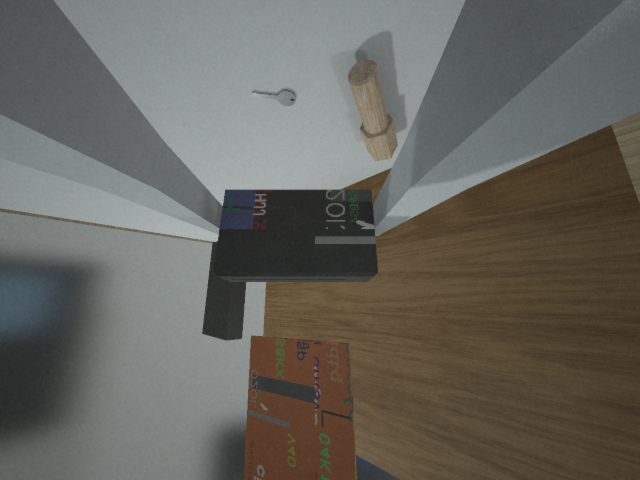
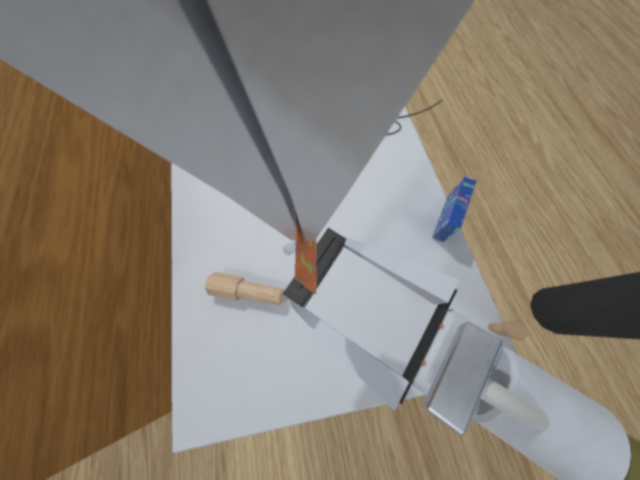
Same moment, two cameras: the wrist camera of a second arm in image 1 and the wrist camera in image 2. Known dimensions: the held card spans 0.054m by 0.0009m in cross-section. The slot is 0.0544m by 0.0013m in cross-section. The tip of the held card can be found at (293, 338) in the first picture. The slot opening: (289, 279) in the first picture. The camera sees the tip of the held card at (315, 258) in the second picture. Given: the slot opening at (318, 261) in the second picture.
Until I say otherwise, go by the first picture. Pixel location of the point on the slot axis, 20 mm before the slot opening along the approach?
(287, 324)
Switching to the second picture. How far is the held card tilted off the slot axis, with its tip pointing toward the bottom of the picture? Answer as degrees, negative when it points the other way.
1
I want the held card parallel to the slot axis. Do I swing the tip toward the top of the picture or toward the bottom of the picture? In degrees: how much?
1 deg up
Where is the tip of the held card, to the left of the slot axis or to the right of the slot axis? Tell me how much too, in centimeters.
0.15 cm left
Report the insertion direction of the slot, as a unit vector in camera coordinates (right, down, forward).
[0.01, 0.29, 0.96]
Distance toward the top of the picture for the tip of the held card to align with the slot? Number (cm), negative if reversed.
0.26
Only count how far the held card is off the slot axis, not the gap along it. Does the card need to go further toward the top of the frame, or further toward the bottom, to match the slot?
Further toward the top
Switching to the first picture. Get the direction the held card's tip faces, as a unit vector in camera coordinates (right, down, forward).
[-0.02, -0.96, 0.26]
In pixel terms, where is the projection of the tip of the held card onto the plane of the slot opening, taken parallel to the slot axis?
(295, 279)
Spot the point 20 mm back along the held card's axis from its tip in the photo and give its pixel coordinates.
(293, 390)
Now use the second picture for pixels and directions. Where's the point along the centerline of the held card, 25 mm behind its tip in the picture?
(312, 250)
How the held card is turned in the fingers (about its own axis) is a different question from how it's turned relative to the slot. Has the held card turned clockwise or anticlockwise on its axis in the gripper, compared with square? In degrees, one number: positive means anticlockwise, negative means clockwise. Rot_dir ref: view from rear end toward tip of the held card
0
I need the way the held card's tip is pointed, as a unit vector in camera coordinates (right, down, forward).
[0.08, 0.31, 0.95]
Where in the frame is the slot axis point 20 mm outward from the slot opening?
(317, 256)
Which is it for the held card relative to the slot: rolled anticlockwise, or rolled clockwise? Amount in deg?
34 deg anticlockwise
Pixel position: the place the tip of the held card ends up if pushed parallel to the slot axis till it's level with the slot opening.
(316, 264)
